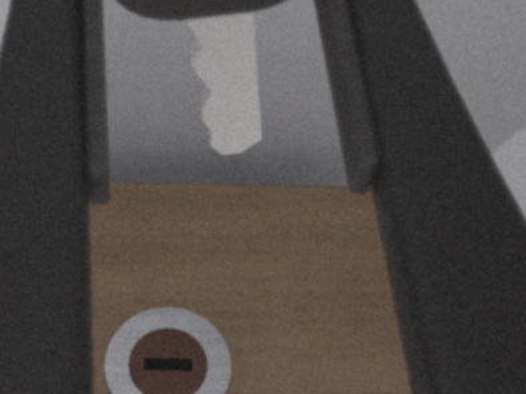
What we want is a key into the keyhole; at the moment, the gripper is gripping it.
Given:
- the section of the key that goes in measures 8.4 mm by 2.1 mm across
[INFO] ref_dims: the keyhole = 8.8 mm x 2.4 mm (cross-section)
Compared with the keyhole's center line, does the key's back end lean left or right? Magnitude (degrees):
7° left
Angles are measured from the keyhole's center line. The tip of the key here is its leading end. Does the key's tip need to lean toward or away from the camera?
It needs to lean toward the camera.
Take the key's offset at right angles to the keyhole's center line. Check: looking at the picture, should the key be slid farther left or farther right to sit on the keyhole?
Farther left
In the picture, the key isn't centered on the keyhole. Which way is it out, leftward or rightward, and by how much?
Rightward, 6 mm
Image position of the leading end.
(230, 147)
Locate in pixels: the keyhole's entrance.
(168, 364)
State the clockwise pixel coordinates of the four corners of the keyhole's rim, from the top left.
(143, 358), (192, 358), (192, 371), (143, 370)
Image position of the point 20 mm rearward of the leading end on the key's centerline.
(221, 63)
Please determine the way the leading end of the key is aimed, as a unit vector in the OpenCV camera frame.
[0.08, 0.56, 0.82]
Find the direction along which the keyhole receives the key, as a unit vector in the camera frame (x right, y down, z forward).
[-0.05, 0.64, 0.77]
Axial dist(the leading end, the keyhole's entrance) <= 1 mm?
No
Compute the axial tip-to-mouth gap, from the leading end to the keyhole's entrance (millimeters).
69
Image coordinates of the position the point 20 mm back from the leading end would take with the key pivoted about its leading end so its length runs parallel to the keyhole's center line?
(242, 51)
